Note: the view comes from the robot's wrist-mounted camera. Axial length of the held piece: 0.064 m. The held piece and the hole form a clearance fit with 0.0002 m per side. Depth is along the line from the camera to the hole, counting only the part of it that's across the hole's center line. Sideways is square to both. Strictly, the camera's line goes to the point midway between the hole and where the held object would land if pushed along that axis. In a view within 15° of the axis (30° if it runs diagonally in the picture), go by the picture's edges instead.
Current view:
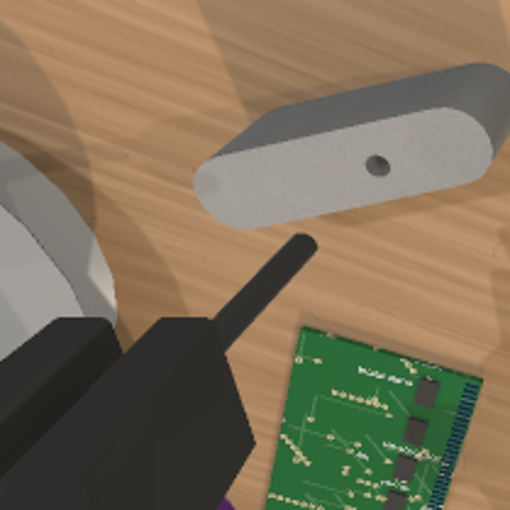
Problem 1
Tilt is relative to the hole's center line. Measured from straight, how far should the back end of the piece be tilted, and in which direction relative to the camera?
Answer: 6°, toward the camera

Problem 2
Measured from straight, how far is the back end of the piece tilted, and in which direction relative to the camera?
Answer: 6°, away from the camera

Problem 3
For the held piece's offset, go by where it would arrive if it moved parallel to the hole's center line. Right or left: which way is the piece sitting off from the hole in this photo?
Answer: left

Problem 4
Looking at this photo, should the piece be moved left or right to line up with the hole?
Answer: It should be moved right.
